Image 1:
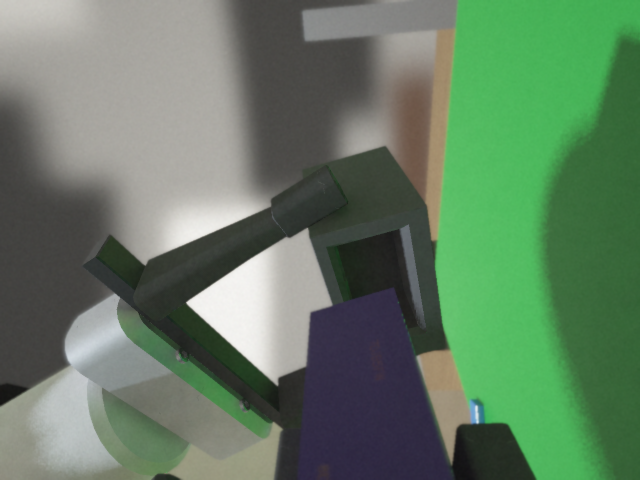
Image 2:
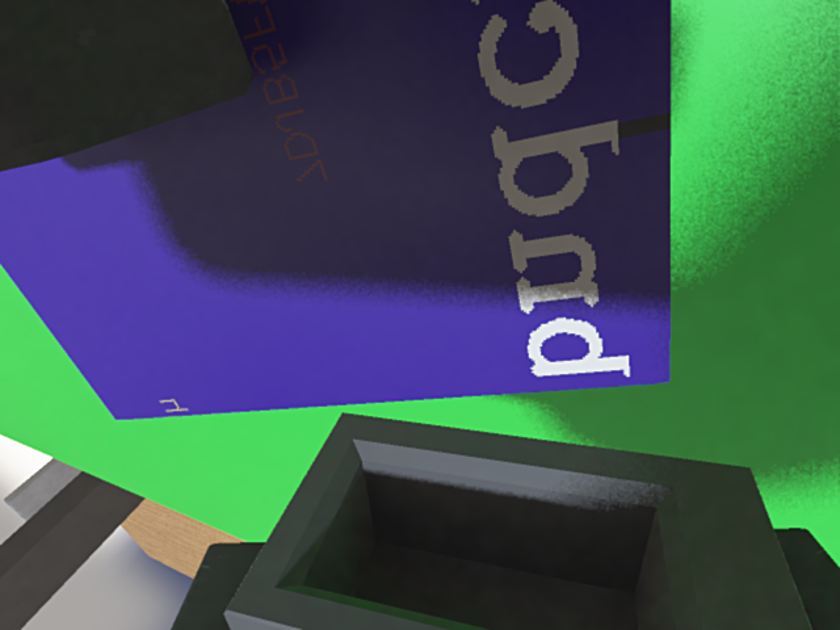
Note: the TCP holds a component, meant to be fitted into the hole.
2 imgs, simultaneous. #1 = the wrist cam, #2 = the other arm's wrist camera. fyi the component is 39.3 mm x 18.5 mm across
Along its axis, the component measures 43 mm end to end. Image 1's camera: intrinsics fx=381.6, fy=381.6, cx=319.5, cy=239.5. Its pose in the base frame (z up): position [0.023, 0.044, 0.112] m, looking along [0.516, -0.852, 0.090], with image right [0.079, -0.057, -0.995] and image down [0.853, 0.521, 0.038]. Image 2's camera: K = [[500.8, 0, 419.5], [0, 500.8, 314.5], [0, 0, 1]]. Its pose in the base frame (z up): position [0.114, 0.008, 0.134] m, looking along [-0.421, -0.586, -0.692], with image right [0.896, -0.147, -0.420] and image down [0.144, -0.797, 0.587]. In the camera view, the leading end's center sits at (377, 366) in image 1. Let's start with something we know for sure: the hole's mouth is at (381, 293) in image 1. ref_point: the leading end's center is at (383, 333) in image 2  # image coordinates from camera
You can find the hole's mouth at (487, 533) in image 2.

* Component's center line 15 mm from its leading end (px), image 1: (386, 421)
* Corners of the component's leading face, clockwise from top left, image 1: (314, 311), (391, 289), (432, 415), (366, 430)
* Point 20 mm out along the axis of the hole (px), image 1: (397, 342)
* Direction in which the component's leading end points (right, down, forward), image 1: [0.02, -0.40, 0.92]
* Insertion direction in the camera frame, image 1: [-0.08, -0.53, 0.84]
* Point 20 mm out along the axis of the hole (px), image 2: (488, 406)
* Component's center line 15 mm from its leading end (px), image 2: (321, 152)
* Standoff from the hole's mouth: 31.9 mm
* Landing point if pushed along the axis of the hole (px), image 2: (411, 569)
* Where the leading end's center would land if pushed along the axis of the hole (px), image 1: (355, 280)
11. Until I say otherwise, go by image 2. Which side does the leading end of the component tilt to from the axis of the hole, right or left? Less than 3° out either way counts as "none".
Right
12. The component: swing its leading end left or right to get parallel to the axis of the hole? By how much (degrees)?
10° left
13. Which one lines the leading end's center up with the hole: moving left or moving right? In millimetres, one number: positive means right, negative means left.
9.1
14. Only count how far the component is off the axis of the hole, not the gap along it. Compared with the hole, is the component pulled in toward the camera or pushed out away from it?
Pulled in
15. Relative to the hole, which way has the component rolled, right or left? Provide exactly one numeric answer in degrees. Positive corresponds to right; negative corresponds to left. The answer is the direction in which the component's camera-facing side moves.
4
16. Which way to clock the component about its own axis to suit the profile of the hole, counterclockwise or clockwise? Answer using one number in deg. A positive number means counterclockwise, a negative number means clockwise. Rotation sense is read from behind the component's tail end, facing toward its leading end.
-4
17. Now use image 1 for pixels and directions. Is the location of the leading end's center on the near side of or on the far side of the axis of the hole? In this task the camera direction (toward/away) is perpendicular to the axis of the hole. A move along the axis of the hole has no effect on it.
Near side
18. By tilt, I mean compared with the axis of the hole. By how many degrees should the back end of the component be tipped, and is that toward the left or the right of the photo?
3°, toward the right.
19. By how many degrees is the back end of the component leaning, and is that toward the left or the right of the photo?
3°, toward the left.
